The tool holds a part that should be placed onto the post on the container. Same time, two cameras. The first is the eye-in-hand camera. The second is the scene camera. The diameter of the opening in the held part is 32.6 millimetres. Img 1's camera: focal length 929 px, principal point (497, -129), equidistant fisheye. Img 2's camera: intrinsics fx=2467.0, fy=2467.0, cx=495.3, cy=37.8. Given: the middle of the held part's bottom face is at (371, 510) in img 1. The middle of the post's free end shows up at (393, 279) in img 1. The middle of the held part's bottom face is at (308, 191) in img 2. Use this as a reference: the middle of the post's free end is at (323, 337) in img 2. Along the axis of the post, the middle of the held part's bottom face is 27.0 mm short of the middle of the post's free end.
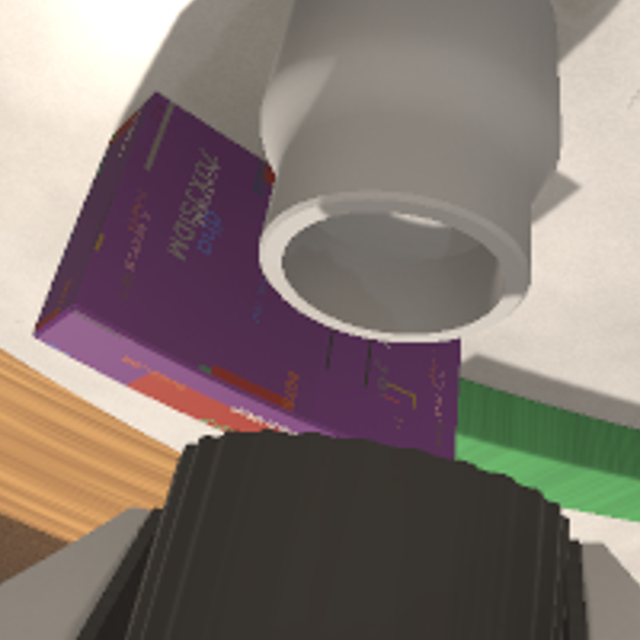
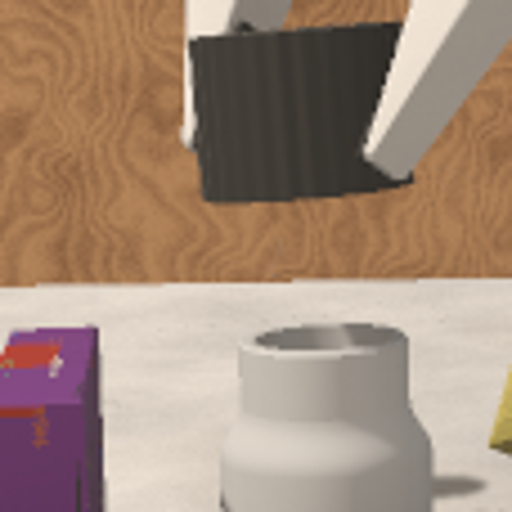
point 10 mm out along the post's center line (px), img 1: (384, 355)
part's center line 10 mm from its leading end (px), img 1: (354, 601)
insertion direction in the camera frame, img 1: [0.02, -0.52, 0.85]
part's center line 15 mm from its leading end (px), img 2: (301, 107)
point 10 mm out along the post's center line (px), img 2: (321, 282)
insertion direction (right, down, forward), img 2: [0.02, 1.00, 0.06]
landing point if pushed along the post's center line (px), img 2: (312, 339)
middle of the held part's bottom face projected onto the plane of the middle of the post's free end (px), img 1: (394, 291)

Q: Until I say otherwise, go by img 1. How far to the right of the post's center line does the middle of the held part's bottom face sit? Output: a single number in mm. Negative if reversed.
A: 0.3

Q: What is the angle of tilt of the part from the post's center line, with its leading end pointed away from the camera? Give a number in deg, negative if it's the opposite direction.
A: -1

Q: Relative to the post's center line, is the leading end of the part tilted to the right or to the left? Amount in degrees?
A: 4° right

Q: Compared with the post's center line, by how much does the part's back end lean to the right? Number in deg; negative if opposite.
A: -4

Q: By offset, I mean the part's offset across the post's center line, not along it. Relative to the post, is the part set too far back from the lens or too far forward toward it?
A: Too far back from the lens, 2.7 mm.
